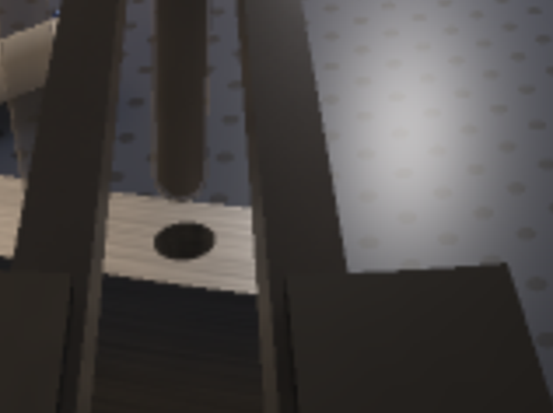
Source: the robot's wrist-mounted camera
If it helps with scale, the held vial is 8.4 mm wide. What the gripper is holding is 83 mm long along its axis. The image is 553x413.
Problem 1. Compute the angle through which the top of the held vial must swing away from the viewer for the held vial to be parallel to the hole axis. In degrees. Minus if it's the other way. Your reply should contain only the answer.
3

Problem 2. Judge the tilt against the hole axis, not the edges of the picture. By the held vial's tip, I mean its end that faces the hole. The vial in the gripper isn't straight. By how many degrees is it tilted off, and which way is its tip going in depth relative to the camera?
3°, tip away from the camera

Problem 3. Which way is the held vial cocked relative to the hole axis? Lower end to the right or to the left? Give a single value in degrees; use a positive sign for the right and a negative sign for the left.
-4

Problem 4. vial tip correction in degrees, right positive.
4

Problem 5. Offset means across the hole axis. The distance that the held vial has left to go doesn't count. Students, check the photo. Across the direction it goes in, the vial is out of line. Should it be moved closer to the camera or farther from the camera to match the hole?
Farther

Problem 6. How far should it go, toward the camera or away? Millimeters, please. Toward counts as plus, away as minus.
-1.4 mm

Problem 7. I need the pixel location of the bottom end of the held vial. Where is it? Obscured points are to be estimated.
(180, 196)

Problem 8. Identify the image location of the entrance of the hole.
(184, 241)

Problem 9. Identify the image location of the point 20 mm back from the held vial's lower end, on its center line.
(180, 92)

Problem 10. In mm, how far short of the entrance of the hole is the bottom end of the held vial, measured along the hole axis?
10.3 mm

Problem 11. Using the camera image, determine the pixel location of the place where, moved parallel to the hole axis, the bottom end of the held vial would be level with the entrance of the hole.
(184, 246)

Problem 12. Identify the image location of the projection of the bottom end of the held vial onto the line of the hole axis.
(179, 191)

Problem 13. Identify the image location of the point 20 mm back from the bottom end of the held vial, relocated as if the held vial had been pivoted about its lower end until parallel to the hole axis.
(170, 89)
